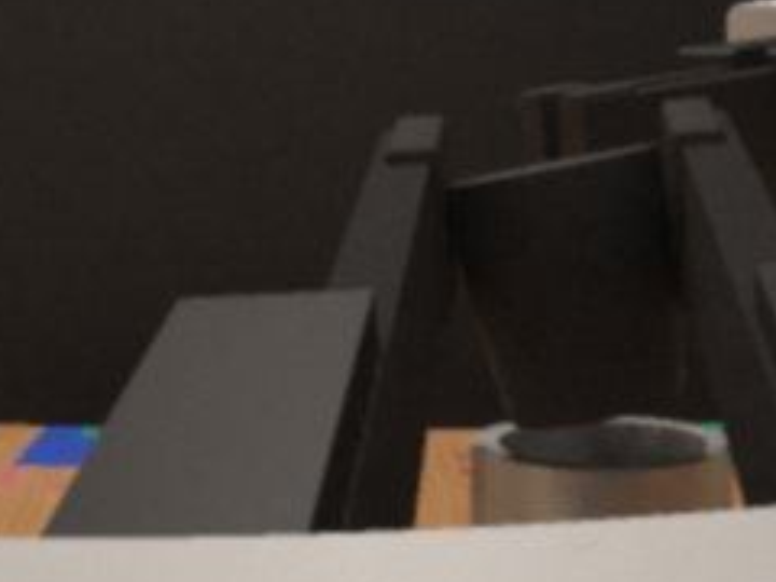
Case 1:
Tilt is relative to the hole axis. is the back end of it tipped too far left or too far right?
left
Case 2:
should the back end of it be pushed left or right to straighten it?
right
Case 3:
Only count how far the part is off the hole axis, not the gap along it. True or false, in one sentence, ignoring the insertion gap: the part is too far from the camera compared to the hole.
False, it is not too far from the camera.
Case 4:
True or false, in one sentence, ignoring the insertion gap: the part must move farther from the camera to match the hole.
True, it must move farther from the camera.
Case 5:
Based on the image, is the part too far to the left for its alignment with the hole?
Yes
